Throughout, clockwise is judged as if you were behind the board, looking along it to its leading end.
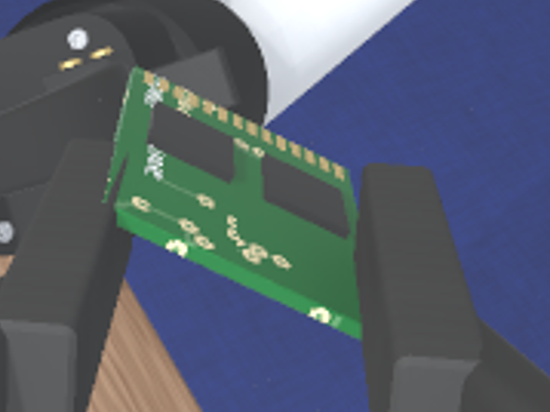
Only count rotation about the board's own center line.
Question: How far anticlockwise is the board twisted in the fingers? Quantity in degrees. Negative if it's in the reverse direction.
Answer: -24
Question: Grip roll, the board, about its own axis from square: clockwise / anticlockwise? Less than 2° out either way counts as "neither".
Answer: Clockwise
